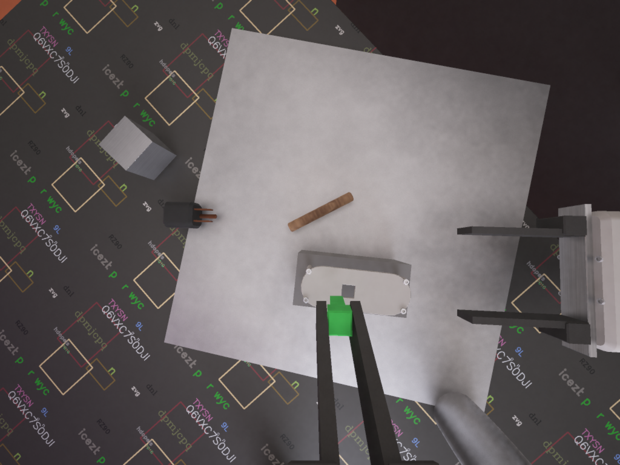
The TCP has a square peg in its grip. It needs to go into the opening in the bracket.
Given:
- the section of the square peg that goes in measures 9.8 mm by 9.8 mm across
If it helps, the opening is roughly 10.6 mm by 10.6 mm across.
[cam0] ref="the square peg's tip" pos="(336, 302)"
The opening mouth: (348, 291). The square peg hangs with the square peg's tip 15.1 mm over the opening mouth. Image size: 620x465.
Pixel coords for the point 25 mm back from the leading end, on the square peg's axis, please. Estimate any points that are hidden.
(337, 310)
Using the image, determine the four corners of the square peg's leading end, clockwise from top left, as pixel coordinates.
(329, 295), (342, 295), (342, 308), (329, 308)
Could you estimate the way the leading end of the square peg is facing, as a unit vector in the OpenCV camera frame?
[0.07, 0.07, 0.99]
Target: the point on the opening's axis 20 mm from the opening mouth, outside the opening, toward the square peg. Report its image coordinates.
(351, 297)
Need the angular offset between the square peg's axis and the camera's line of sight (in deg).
13
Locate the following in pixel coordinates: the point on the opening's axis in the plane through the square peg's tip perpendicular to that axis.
(350, 295)
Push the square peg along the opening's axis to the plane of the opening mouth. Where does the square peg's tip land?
(334, 297)
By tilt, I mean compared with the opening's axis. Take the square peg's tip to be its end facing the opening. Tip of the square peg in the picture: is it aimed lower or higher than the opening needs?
lower
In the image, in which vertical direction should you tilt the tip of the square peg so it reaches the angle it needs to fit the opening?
Up
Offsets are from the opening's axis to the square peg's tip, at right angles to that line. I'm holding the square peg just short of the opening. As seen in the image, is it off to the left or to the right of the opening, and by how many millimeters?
To the left, 11.1 mm
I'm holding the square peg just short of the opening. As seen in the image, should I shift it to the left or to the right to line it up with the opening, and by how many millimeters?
To the right, 11.1 mm
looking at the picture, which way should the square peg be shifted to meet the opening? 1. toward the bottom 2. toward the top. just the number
2
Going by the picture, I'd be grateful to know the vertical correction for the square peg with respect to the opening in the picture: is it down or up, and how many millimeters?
Up, 5.0 mm
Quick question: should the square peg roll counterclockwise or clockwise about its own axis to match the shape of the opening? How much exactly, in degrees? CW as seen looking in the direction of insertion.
6° clockwise
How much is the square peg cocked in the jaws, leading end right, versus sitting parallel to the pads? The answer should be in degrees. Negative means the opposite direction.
4
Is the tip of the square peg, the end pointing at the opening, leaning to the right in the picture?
Yes
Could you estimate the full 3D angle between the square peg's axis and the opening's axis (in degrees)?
4
